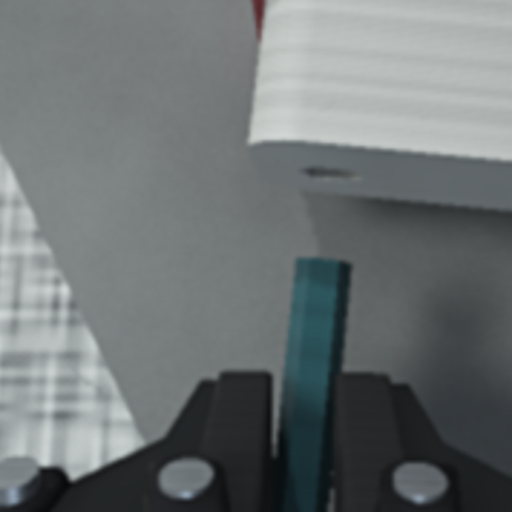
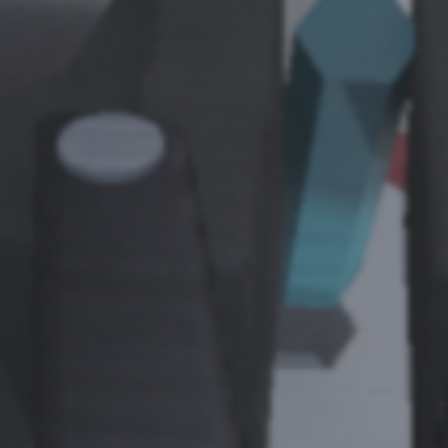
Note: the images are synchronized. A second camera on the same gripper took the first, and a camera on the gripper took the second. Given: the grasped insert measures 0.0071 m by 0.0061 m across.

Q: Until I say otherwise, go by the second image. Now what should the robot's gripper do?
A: It's lined up and straight, so slide it straight in.
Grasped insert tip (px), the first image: (324, 260)
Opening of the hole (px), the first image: (329, 174)
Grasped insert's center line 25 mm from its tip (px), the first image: (302, 473)
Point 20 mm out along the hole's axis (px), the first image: (314, 333)
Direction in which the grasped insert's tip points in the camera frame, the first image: [0.11, -0.97, 0.22]
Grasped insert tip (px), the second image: (310, 267)
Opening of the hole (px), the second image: (303, 325)
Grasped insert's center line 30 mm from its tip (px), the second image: (356, 45)
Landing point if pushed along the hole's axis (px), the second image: (299, 325)
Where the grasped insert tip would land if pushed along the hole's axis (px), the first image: (332, 174)
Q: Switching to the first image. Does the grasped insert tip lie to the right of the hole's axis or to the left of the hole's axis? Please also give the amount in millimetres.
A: 0 mm
